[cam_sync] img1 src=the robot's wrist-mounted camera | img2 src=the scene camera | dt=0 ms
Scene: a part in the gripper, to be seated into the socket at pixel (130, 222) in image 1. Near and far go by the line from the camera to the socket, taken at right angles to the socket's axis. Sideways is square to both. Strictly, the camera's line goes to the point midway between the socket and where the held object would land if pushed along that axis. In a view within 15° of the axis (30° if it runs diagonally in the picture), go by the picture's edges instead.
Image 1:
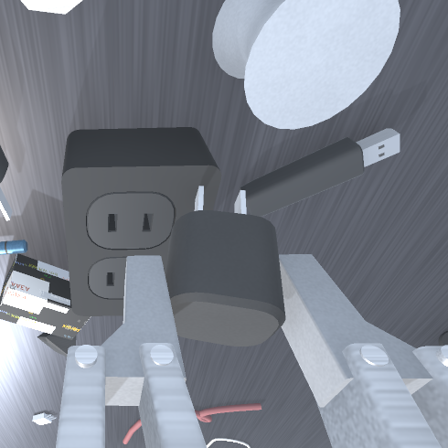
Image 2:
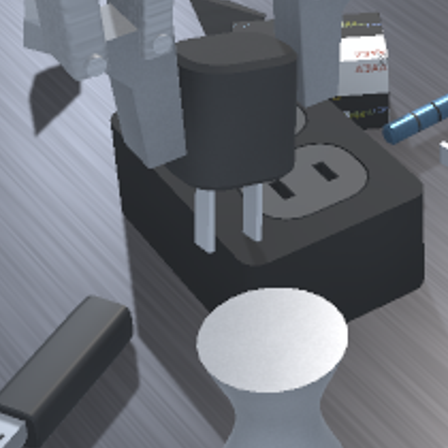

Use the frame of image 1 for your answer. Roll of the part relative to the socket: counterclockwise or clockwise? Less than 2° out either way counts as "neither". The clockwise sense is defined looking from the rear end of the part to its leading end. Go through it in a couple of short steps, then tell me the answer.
Across its leading end, its midline runs from (197, 192) to (242, 197)
Matched to the socket, that would run from (197, 192) to (242, 197)
So it's rolled about 0°
Answer: neither

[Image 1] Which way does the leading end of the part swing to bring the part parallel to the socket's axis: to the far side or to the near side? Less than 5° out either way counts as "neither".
Far side

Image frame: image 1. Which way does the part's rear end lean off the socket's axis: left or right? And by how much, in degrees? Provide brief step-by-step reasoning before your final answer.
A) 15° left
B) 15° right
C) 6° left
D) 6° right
Leading end at (219, 194)
30 mm back along its center line: (218, 268)
If it were straight, that would be at (248, 255)
The difference has a component of 30.4 px left
At about 3.93 px/mm, that's 30.4 / 3.93 = 7.7 mm
Its rear end leans asin(7.7 / 30) = 15° that way, so its leading end points right
Answer: A

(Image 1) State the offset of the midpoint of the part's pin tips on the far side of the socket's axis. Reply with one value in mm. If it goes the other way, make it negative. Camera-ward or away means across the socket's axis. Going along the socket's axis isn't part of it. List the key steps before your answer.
Image 1: leading end at (219, 194), socket at (130, 222)
Image 2: leading end at (228, 243), socket at (303, 180)
Let g be the gap along the axis, d the offset away from image 1's camera, and s the offset to the right in image 1
s ≈ 30.8 mm
In image 1 it looks -4.9 mm out along the axis: 0.6 g + 0.79 d - 0.16 s = -4.9
In image 2 it looks -18.3 mm across the axis (right is positive): -0.78 d - 0.63 s = -18.3
Solving: g = 1.9 mm, d = -1.4 mm
Answer: -1.4

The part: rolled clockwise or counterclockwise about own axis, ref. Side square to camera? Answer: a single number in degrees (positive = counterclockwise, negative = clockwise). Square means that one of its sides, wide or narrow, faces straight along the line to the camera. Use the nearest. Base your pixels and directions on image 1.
-14
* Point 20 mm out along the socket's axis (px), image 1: (134, 260)
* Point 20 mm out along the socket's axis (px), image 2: (300, 115)
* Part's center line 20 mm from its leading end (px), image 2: (229, 163)
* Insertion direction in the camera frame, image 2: [-0.01, 0.83, 0.55]
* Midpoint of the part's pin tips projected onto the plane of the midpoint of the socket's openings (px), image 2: (229, 249)
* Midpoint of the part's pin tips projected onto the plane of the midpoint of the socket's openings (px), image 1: (217, 191)

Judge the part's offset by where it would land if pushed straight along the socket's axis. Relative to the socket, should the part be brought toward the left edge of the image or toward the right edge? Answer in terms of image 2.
It should be brought toward the right edge.

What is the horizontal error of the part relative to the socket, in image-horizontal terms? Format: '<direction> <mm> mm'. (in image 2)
left 19.0 mm
